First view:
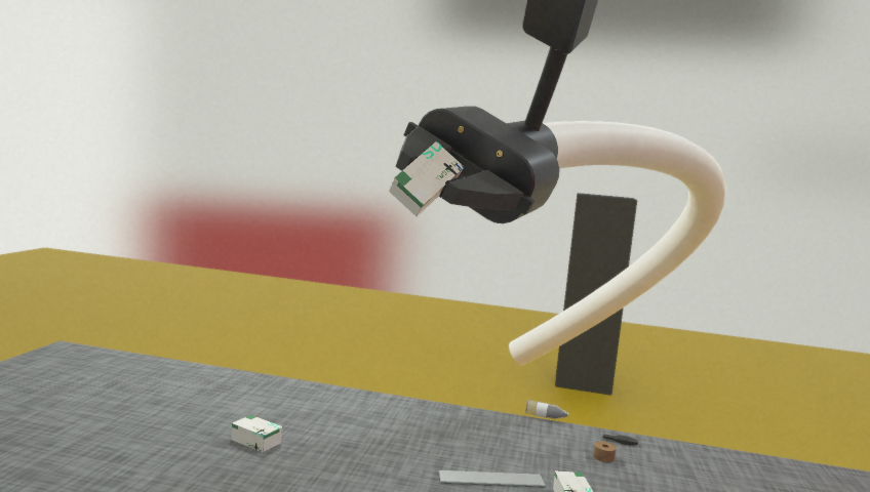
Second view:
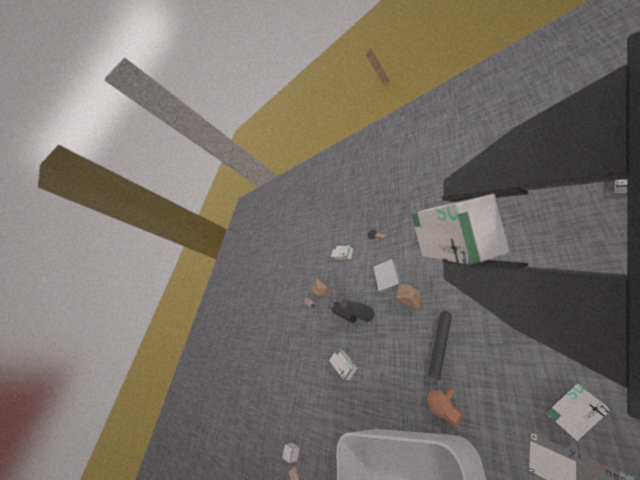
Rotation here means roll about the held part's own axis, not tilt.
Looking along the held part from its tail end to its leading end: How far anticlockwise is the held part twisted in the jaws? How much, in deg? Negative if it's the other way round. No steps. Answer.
15
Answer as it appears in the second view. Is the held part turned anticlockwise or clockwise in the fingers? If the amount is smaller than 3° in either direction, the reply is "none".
Anticlockwise
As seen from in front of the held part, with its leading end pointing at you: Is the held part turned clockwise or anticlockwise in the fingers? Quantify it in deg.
15° clockwise
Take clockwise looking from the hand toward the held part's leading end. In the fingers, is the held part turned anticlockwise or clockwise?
Anticlockwise
